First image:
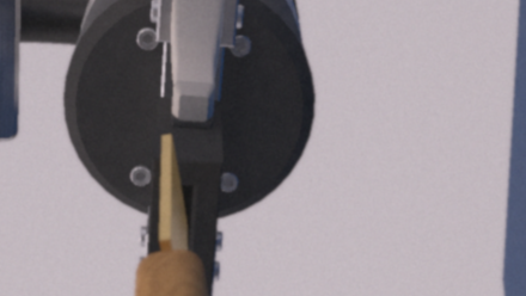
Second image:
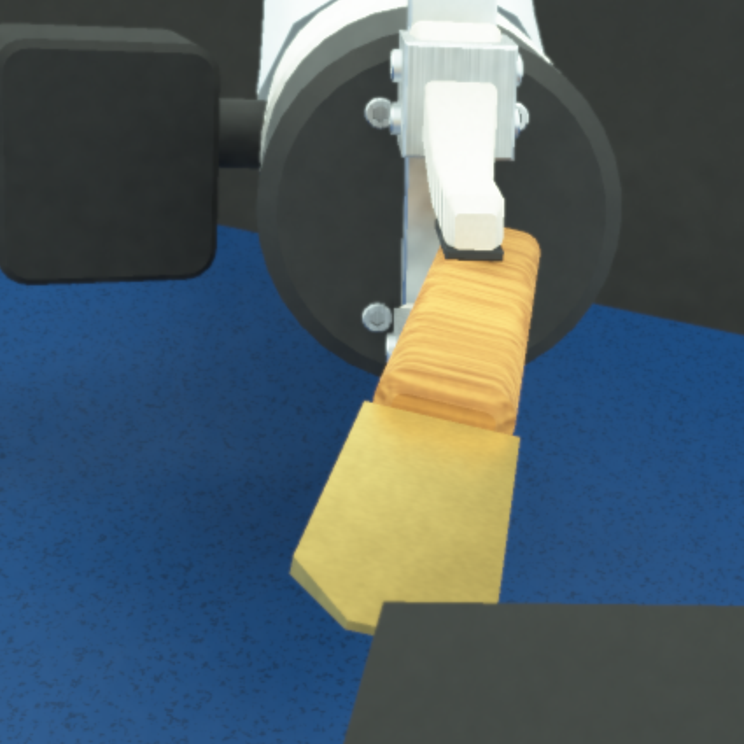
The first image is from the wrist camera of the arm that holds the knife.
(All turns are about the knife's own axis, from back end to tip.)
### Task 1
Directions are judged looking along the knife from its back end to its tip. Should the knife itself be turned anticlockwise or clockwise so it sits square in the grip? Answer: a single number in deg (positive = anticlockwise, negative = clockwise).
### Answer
-11
